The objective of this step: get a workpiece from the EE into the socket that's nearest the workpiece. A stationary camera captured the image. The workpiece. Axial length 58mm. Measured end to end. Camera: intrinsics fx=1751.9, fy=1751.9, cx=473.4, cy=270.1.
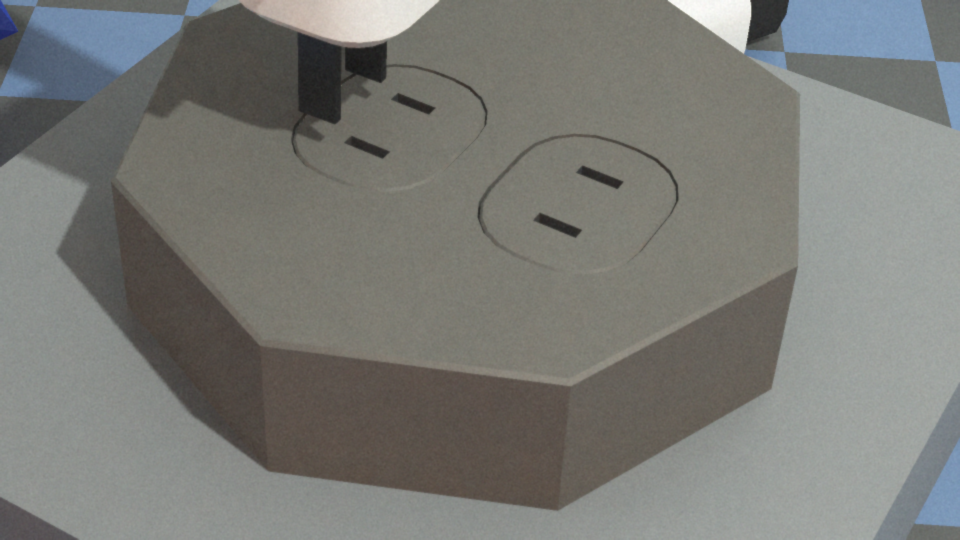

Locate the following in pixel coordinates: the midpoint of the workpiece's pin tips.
[342, 96]

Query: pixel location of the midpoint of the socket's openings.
[390, 125]

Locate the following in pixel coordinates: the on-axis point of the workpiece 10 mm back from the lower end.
[343, 38]

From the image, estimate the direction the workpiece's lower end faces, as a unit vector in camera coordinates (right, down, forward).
[-0.06, 0.76, 0.64]

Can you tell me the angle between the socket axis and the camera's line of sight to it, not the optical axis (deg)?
52.4 deg

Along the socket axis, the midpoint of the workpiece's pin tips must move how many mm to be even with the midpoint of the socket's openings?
4.7 mm

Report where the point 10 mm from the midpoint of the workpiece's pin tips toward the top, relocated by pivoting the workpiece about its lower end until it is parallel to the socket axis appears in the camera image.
[341, 40]

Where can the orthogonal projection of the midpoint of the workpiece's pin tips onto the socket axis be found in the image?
[390, 99]

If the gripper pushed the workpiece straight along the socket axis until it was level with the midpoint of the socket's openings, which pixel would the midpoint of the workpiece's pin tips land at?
[343, 121]

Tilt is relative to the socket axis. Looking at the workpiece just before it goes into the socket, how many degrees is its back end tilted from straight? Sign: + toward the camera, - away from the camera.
-2.1°

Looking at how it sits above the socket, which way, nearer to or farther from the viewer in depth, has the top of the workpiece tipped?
Away from the viewer

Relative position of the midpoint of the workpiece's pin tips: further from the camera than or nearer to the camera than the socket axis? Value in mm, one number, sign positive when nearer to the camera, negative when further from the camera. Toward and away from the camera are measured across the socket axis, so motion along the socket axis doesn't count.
-0.8

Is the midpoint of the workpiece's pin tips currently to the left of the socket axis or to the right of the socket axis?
left
